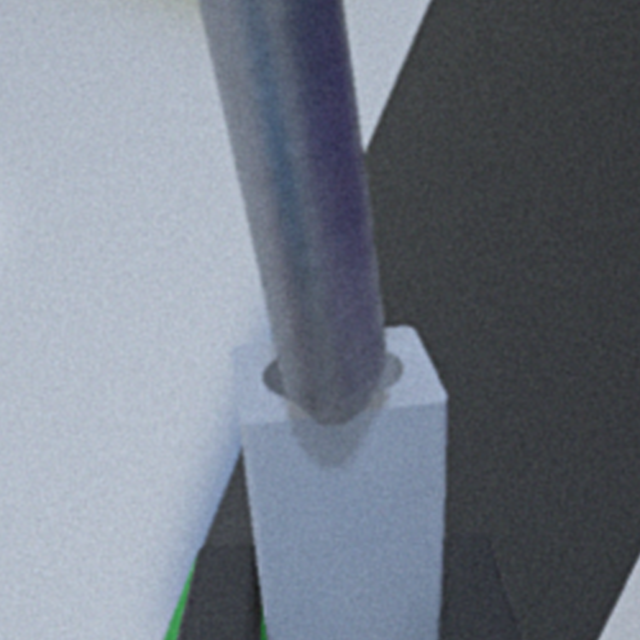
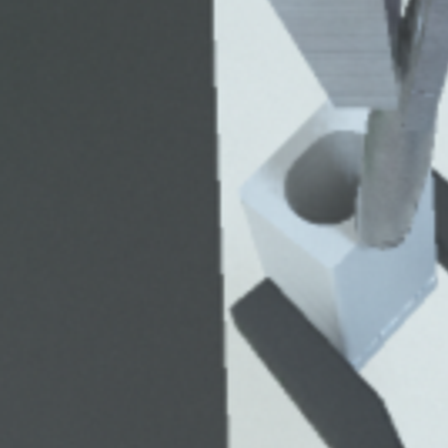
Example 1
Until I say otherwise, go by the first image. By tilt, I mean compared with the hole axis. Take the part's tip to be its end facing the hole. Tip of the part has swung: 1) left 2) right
2
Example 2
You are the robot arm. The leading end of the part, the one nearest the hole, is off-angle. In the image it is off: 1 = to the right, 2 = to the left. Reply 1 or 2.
1
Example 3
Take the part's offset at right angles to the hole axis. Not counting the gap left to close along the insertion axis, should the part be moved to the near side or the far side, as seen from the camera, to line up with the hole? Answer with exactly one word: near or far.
far
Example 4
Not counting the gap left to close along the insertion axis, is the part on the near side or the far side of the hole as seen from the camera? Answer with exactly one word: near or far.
near
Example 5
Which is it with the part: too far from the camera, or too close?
Too close to the camera, 8.1 mm.
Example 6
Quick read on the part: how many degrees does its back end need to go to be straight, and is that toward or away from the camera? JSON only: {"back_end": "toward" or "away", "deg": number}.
{"back_end": "away", "deg": 12}
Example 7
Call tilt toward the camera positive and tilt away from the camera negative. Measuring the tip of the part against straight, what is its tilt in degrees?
-12°
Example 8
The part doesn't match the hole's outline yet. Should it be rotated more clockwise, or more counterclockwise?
It should be rotated more clockwise.
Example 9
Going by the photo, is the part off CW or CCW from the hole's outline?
It's off 36° CCW.
